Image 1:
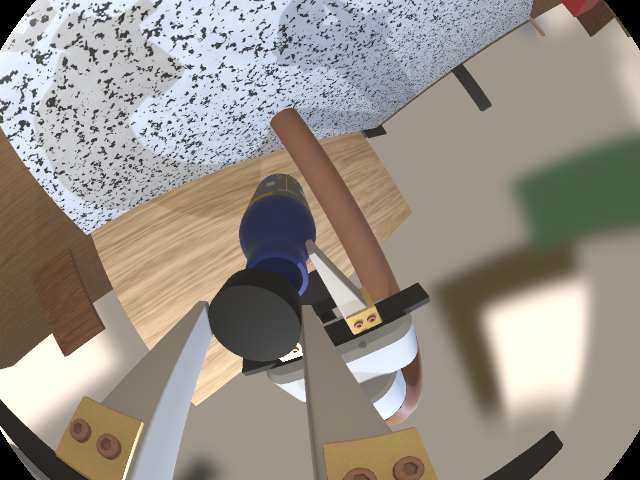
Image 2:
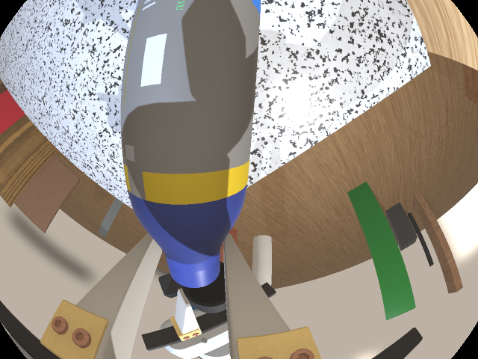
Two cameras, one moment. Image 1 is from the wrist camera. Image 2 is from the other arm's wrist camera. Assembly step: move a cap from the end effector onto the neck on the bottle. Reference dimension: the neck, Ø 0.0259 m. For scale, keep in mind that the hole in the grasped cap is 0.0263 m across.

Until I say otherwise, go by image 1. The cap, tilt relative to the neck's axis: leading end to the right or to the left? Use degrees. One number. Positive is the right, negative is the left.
8.5

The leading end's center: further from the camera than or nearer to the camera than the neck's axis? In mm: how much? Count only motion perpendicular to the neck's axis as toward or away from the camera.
4.3 mm further

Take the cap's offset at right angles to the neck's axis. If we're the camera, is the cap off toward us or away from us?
away from us

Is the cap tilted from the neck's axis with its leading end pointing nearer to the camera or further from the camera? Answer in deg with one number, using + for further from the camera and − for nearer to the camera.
8.0

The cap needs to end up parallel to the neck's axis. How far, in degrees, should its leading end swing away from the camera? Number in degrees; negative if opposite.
-8.0
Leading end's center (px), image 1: (260, 305)
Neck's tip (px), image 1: (276, 280)
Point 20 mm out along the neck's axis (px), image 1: (275, 315)
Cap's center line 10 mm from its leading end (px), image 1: (254, 321)
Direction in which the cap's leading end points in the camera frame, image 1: [-0.02, -0.28, 0.96]
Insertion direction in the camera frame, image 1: [-0.15, -0.42, 0.89]
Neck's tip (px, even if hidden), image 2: (194, 268)
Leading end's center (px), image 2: (208, 281)
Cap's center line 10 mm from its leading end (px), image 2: (210, 288)
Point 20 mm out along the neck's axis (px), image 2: (197, 289)
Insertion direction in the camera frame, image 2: [0.07, -0.94, -0.34]
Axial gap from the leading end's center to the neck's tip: 10.7 mm
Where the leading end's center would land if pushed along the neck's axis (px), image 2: (208, 269)
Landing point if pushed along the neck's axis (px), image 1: (262, 288)

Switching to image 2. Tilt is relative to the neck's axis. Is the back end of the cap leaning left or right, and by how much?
Right, 4.3°
